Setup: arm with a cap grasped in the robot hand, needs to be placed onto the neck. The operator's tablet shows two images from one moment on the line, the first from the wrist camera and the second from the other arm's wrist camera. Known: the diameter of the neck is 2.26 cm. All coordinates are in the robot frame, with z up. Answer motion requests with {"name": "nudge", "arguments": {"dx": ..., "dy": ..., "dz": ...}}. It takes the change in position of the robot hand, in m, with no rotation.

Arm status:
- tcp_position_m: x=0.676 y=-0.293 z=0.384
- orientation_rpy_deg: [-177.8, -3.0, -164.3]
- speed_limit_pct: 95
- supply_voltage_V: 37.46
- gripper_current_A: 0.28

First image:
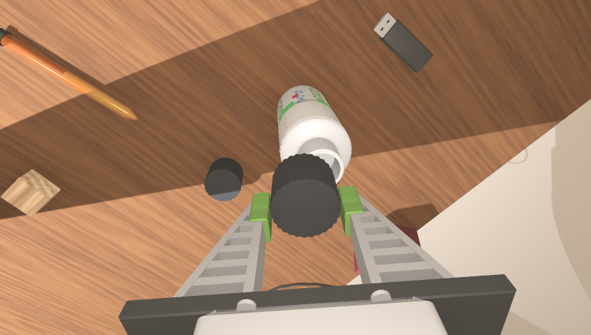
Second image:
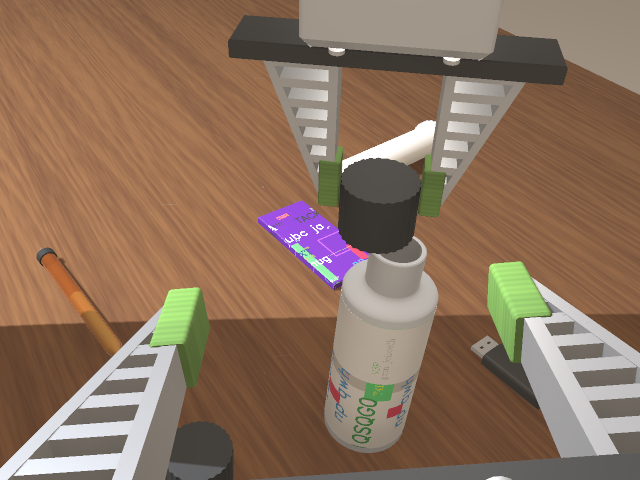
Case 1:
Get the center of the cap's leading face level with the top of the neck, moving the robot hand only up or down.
{"name": "nudge", "arguments": {"dx": 0.000, "dy": 0.000, "dz": -0.008}}
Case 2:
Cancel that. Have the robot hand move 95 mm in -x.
{"name": "nudge", "arguments": {"dx": -0.095, "dy": 0.000, "dz": 0.000}}
